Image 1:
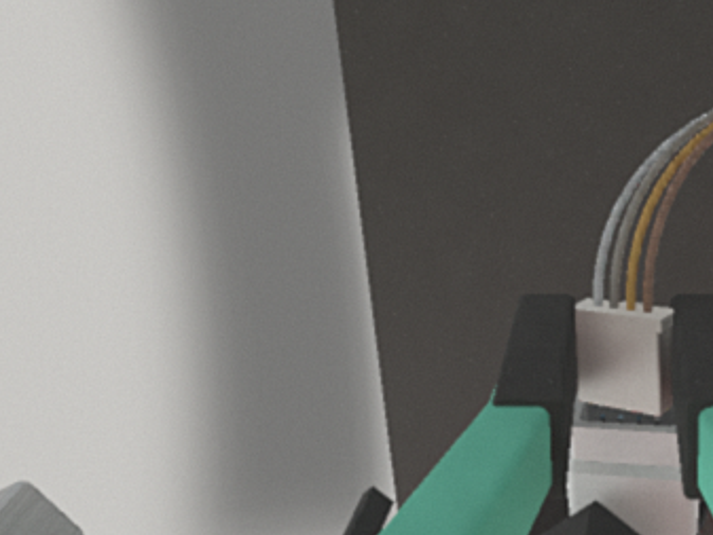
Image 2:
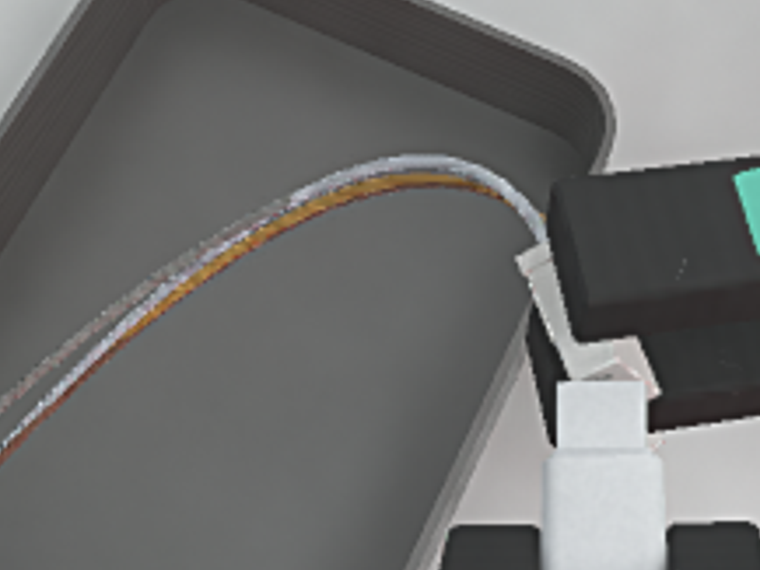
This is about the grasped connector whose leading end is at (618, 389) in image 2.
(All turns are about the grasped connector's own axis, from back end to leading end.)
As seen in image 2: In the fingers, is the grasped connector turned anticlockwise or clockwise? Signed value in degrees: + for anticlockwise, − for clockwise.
29.6

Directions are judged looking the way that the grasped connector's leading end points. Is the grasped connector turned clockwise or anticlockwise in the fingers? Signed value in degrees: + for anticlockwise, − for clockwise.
-29.6

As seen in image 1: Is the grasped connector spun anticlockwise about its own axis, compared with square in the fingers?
No
